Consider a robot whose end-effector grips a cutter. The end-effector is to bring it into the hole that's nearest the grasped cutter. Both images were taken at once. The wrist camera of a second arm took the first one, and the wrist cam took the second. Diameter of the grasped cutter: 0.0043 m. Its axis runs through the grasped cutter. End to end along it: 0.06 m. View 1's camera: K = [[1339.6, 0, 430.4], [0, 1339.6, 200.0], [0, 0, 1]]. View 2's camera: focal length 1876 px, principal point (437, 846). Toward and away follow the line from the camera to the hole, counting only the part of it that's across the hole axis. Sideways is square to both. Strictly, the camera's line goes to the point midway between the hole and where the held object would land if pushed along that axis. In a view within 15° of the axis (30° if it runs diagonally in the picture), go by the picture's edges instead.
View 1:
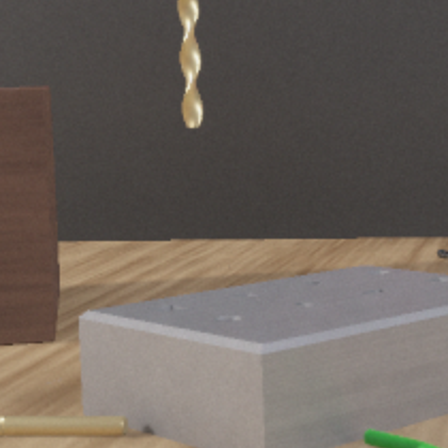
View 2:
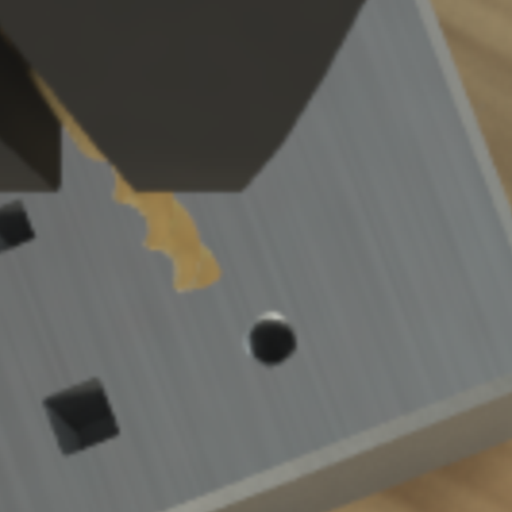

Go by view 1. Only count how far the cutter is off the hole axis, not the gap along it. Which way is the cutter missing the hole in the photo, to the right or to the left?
It's missing it to the left.

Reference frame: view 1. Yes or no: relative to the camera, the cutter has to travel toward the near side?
No

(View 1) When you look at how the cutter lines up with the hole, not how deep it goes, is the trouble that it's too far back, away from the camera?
No

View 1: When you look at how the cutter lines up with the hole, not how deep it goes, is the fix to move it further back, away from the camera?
Yes
